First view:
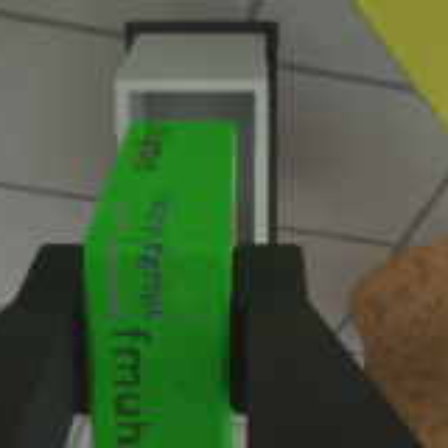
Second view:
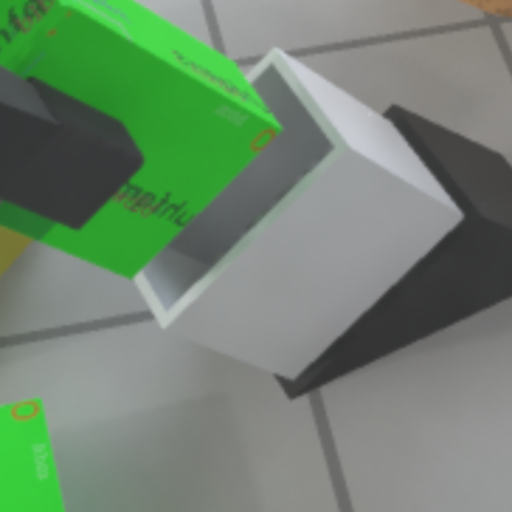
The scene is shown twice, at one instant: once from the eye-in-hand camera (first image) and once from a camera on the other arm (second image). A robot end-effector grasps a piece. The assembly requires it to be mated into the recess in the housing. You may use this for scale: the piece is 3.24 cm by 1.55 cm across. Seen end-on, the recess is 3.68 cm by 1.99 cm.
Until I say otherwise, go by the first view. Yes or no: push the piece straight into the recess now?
Yes. It's lined up and straight, so guide it straight in.
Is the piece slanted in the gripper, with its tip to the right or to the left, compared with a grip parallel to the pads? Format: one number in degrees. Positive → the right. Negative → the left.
0.0
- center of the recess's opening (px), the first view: (193, 203)
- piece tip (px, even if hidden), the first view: (184, 223)
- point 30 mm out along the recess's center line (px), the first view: (182, 276)
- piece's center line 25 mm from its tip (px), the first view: (173, 290)
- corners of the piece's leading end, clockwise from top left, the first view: (136, 126), (229, 126), (230, 317), (141, 317)
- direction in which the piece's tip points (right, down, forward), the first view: [0.00, -0.25, 0.97]
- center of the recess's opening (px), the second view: (220, 186)
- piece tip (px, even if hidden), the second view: (186, 171)
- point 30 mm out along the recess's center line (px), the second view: (101, 125)
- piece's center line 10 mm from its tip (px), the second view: (146, 151)
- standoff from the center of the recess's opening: 10 mm
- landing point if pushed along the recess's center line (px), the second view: (222, 190)
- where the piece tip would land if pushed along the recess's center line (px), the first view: (187, 202)
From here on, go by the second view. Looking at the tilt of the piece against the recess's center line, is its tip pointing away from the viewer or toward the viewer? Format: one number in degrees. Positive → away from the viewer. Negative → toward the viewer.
0.0
